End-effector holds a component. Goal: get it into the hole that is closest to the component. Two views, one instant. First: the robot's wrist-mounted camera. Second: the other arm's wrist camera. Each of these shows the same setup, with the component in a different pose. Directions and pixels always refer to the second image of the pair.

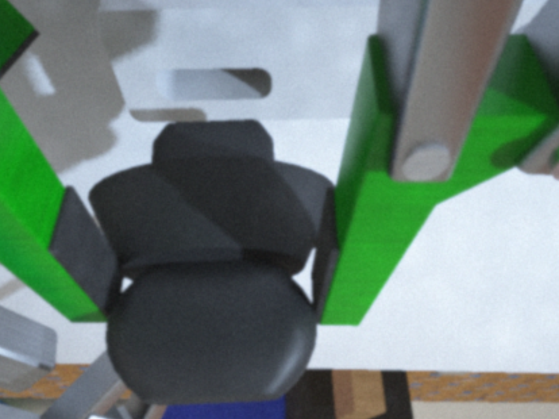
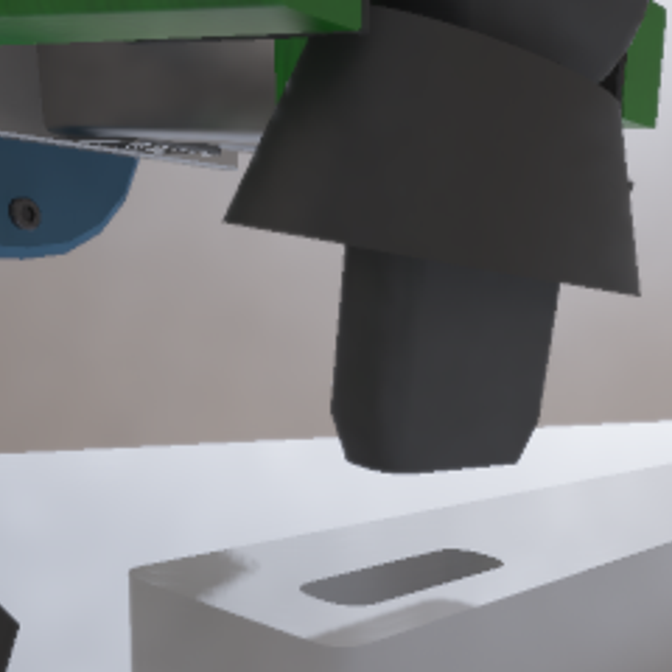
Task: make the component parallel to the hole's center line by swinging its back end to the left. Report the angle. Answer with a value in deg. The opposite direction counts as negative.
3

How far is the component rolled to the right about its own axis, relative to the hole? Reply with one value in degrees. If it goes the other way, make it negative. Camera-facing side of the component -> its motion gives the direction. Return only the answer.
0

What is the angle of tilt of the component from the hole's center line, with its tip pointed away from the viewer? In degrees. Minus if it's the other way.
0

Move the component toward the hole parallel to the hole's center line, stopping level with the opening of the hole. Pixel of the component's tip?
(428, 579)

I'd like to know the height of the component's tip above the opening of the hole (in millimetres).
13.7 mm

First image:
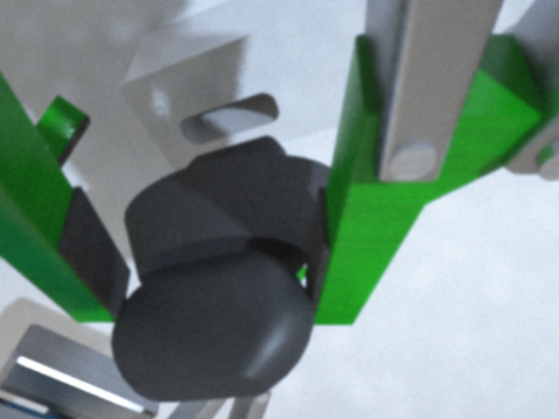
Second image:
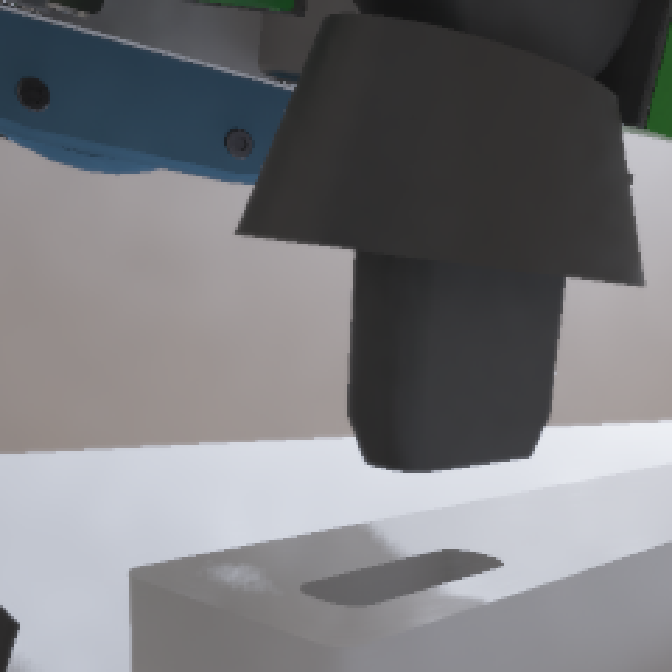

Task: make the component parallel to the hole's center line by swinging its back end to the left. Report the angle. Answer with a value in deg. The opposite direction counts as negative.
0

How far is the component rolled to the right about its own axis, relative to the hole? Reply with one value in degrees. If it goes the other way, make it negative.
0

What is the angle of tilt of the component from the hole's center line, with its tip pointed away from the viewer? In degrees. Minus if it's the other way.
0

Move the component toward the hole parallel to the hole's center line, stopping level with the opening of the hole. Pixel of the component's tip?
(443, 576)

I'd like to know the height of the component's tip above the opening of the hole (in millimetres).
13.8 mm

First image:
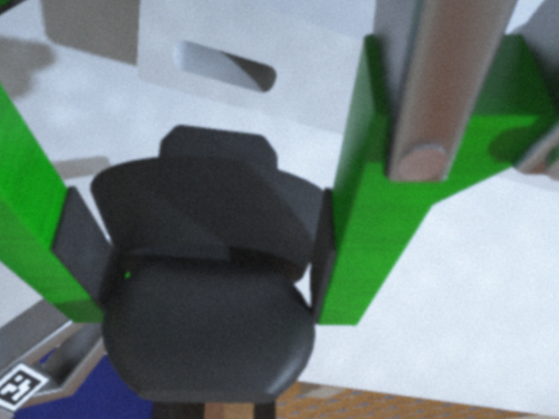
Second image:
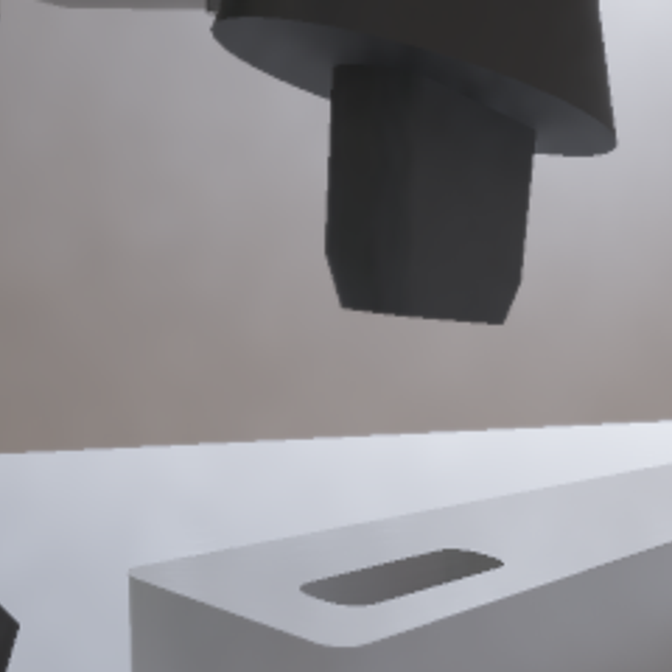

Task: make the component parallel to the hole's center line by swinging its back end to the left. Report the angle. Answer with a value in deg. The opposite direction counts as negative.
0

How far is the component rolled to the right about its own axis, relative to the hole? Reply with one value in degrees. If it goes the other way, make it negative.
8

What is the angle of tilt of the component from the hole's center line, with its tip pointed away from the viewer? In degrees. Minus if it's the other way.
-2

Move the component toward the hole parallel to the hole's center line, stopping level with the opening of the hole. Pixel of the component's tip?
(410, 574)

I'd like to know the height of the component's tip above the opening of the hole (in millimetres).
28.5 mm

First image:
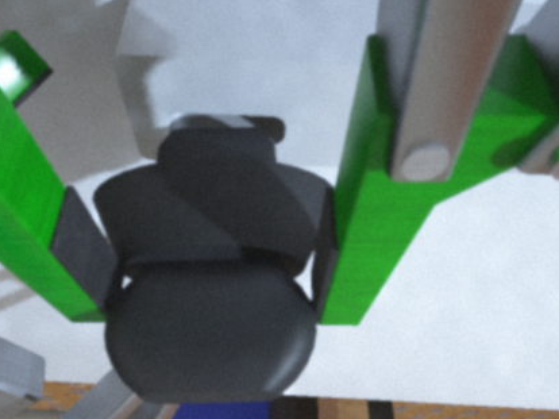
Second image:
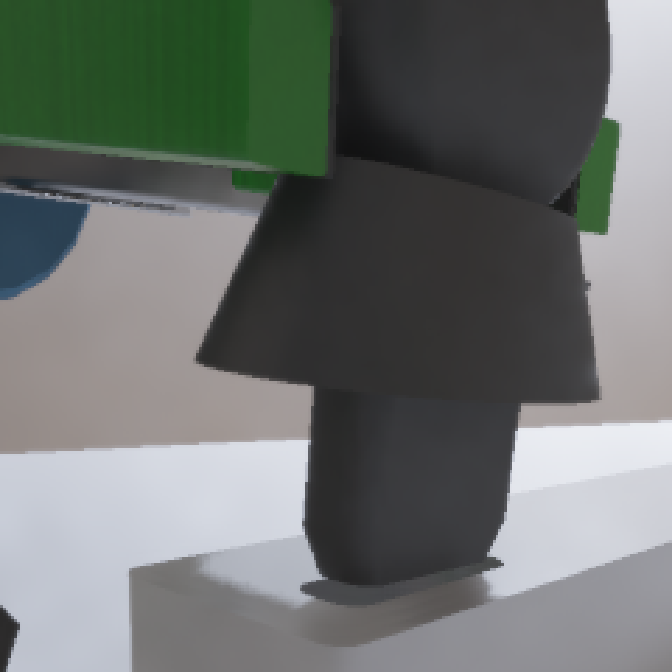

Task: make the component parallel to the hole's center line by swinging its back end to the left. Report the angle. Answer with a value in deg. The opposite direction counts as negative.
2

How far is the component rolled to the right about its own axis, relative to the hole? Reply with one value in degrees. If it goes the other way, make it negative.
3

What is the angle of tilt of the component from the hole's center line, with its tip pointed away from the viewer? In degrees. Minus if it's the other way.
-1

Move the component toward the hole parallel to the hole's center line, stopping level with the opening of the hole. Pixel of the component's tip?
(406, 581)

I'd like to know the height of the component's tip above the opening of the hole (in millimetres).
2.0 mm

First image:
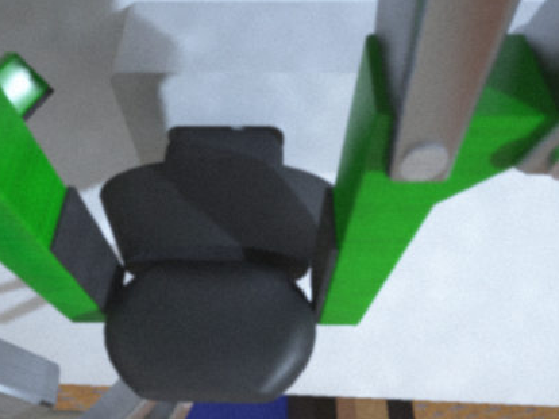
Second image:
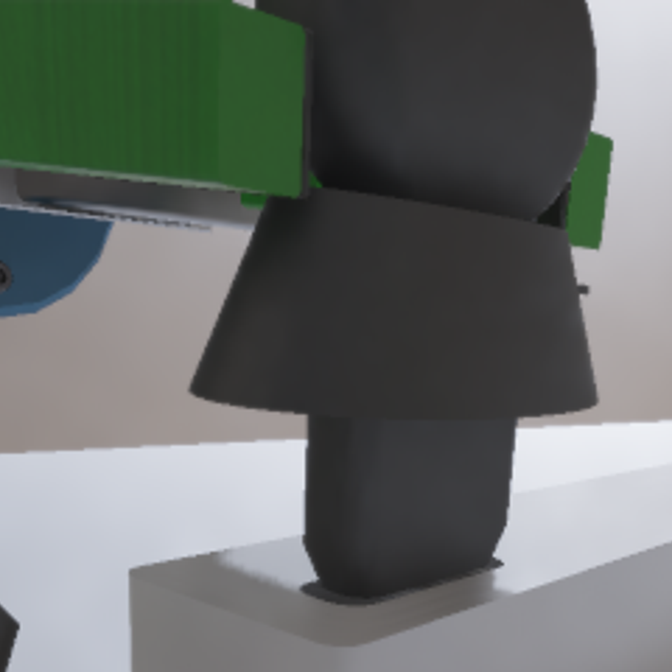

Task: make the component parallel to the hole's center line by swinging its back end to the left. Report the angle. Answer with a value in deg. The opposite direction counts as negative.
0

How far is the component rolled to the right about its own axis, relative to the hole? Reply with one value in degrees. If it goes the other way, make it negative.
0

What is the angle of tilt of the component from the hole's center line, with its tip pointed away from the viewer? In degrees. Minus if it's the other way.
0

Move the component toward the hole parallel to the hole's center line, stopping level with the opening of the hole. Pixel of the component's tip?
(410, 574)

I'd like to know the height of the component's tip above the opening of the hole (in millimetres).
0.1 mm
